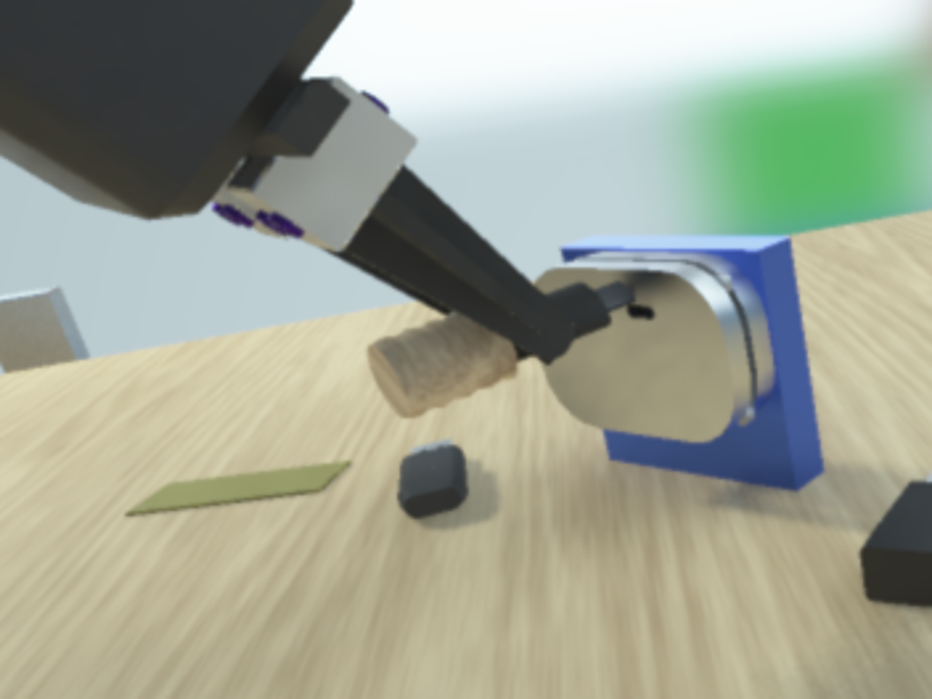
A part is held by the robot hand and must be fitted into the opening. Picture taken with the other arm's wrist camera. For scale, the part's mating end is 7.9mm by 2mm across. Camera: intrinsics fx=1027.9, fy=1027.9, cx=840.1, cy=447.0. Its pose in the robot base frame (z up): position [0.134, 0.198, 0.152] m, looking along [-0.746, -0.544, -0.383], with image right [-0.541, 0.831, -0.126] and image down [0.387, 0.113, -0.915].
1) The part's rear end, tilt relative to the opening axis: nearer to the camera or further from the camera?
Further

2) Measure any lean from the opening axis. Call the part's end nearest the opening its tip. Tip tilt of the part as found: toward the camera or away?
As found, the tip is tilted 14° toward the camera.

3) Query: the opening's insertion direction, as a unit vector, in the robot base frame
[-1.00, 0.00, 0.00]

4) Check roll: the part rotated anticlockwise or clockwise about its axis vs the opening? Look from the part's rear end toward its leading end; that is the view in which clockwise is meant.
Clockwise

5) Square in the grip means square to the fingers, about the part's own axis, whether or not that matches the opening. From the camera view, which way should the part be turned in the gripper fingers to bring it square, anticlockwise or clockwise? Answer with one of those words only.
anticlockwise

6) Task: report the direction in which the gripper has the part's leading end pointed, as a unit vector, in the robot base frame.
[-0.97, 0.24, 0.06]

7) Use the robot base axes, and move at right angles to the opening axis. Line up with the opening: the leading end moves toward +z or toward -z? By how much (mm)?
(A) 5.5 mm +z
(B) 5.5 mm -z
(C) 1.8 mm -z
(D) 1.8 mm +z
B

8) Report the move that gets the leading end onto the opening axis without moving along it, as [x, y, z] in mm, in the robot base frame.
[0.0, 1.9, -5.5]

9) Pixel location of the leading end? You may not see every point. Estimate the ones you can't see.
(627, 291)

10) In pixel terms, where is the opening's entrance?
(640, 312)

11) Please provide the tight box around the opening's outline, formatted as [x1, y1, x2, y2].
[627, 305, 654, 318]

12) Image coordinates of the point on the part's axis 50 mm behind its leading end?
(432, 365)

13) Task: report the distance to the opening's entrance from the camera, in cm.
25.8 cm

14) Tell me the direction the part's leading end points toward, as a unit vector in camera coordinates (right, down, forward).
[0.72, -0.40, 0.57]

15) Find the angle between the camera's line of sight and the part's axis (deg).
62°

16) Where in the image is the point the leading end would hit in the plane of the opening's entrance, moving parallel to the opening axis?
(630, 290)

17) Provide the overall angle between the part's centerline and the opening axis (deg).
14°
